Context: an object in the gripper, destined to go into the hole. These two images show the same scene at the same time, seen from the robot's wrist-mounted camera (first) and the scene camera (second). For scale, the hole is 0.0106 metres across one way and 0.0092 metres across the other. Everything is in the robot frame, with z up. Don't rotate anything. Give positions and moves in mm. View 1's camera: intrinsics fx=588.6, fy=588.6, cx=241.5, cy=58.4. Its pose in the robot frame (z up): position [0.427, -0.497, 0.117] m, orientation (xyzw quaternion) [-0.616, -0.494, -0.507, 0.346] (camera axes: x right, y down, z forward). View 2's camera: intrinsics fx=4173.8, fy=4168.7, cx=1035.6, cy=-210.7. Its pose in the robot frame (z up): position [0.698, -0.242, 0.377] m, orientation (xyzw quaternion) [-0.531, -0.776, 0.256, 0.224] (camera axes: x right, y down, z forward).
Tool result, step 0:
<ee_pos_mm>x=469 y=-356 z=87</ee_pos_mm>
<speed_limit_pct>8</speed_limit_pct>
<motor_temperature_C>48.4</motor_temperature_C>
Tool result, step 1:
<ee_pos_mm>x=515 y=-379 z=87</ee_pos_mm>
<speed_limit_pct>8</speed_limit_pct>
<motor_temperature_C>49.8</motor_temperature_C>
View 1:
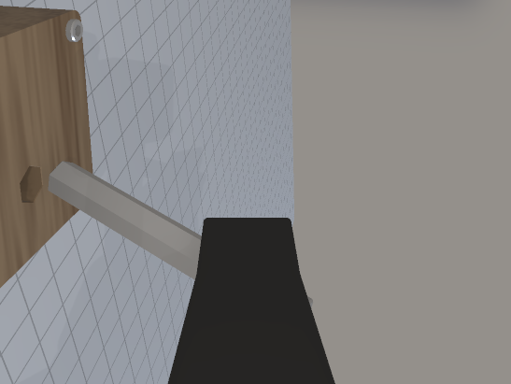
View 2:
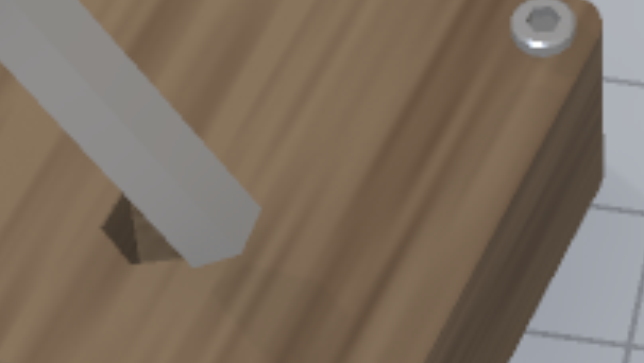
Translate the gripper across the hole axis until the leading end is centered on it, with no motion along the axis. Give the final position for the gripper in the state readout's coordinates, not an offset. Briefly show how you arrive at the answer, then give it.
Now at x=515 y=-379 z=87
Move by x=0 y=-7 z=0
x: 515 + 0 = 515
y: -379 - 7 = -386
z: 87 + 0 = 87
Final answer: x=515 y=-386 z=87

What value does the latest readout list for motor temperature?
49.8 C

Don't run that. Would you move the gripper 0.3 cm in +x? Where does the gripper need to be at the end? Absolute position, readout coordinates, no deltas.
x=518 y=-379 z=87
